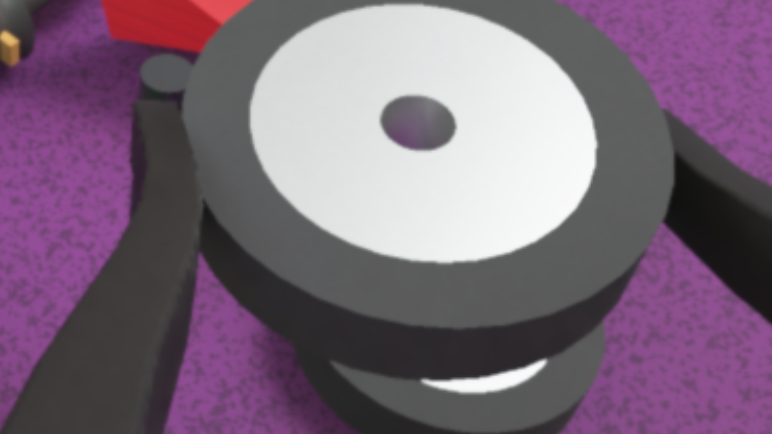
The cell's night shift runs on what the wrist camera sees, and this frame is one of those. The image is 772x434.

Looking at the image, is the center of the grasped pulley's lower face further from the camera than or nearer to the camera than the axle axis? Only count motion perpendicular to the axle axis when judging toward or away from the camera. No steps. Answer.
Nearer
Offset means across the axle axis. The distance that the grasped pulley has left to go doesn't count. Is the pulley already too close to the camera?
Yes
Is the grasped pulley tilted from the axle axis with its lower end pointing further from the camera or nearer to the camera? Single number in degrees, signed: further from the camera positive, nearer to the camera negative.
5
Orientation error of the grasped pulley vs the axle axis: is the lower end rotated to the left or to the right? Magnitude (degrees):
Right, 3°
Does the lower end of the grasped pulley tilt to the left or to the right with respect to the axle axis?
Right
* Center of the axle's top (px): (167, 73)
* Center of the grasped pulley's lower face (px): (402, 186)
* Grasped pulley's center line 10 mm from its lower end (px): (415, 131)
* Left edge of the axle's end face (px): (140, 68)
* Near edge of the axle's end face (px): (162, 91)
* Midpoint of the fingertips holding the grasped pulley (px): (391, 130)
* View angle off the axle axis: 46°
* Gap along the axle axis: 3.5 mm
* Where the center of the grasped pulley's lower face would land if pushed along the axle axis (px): (396, 205)
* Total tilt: 6°
